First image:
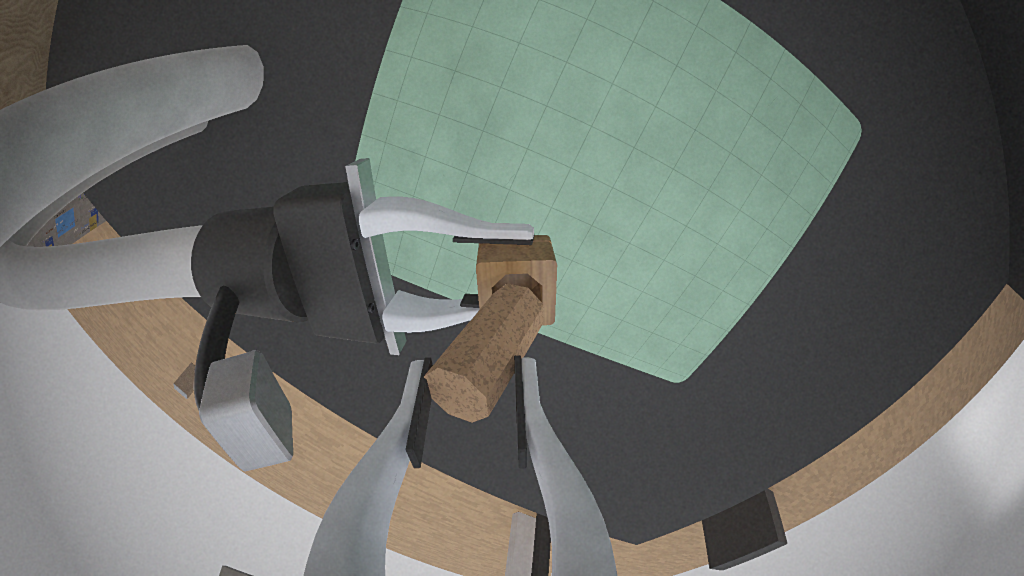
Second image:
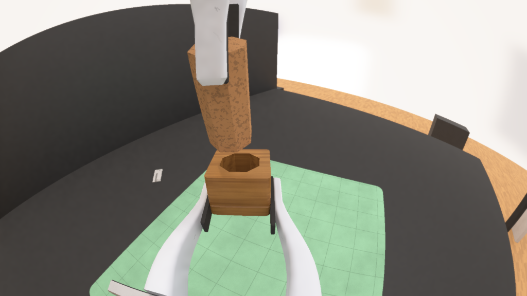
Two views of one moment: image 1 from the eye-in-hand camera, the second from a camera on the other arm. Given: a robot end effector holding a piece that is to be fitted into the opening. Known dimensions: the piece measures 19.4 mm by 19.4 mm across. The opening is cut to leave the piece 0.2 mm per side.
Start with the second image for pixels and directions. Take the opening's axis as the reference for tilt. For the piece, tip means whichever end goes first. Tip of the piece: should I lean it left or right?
Left.

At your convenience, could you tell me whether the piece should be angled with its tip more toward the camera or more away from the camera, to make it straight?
Toward

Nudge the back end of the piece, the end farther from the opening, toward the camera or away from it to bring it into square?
Away from it

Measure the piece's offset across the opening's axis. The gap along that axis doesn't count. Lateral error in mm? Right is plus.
-3.6 mm
